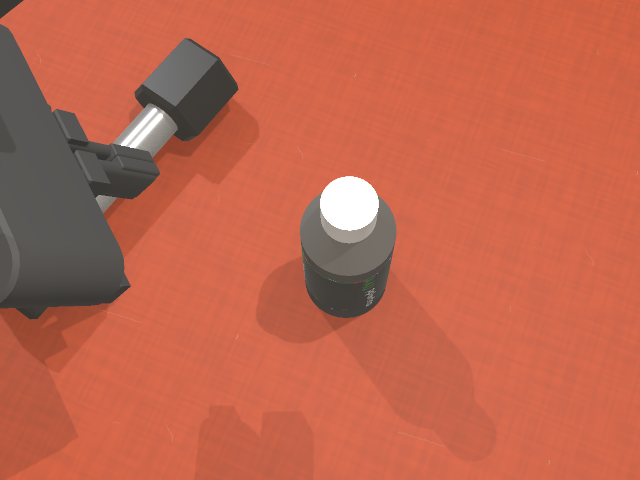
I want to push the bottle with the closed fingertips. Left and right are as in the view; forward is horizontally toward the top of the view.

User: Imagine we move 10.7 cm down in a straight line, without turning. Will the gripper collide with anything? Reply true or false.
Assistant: false
